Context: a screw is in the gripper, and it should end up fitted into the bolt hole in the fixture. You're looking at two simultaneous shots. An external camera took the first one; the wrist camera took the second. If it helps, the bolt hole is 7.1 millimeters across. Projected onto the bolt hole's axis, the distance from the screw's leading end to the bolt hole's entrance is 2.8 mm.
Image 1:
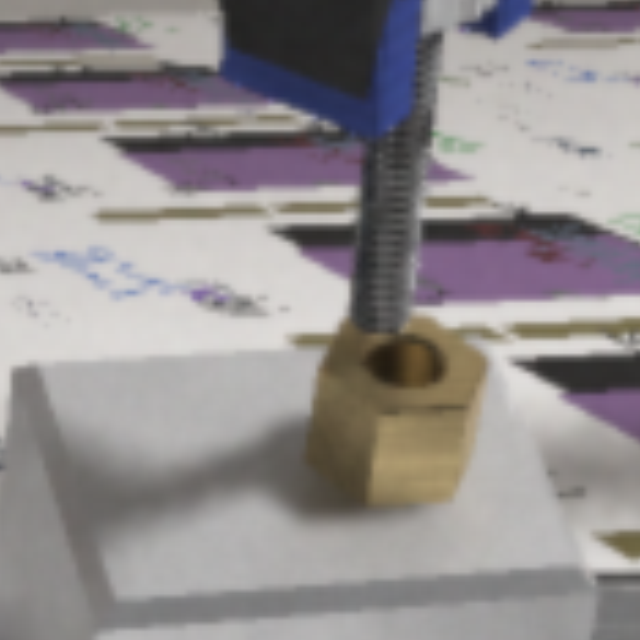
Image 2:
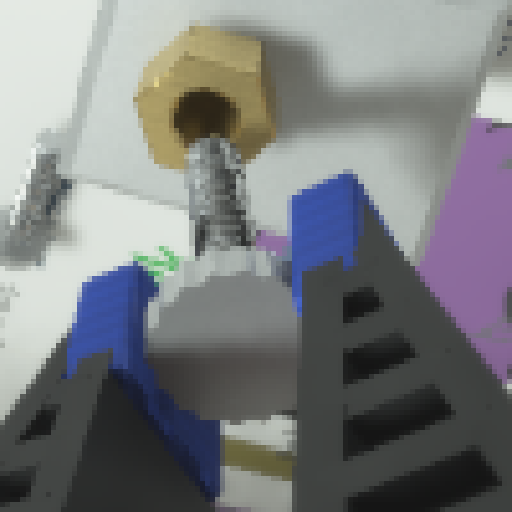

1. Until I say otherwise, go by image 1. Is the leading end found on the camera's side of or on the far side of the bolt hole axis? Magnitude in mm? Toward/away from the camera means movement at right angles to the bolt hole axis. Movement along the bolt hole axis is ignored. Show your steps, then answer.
Image 1: leading end at (379, 316), bolt hole at (404, 360)
Image 2: leading end at (213, 160), bolt hole at (205, 121)
Let g be the gap along the axis, d the offset away from image 1's camera, and s the offset to the right in image 1
s ≈ -2.9 mm
In image 1 it looks 3.6 mm out along the axis: 0.8 g + 0.6 d = 3.6
In image 2 it looks 4.2 mm out along the axis: 0.4 g + 0.82 d - 0.41 s = 4.2
Solving: g = 2.8 mm, d = 2.3 mm
Final answer: Far side, 2.3 mm

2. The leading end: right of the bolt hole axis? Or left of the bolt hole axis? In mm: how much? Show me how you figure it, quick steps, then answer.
Leading end at (379, 316), bolt hole at (404, 360)
Gap along the axis ≈ 2.8 mm
Pushed straight in, it lands at (375, 341)
Its miss has a component of 32.3 px left
Scale that way ≈ 11.01 px/mm
Offset = 32.3 / 11.01 = 2.9 mm
Final answer: Left, 2.9 mm

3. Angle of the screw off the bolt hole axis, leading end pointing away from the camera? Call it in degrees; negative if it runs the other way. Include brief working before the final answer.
If it were straight, the screw would be seen about 53° from end-on
It's seen about 46° from end-on
Its rear end leans 53 - 46 = 7° towards the camera, so its leading end points away from the camera
Final answer: +7
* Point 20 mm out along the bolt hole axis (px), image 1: (434, 181)
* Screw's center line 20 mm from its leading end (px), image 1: (396, 153)
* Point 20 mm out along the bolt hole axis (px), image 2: (191, 200)
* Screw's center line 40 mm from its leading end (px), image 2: (235, 321)
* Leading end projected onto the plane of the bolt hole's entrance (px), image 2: (215, 149)

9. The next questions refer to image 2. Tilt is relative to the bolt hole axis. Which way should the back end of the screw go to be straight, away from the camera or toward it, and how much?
Away from the camera, 6 degrees.

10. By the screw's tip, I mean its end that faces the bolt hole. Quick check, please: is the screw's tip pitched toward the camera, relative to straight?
No
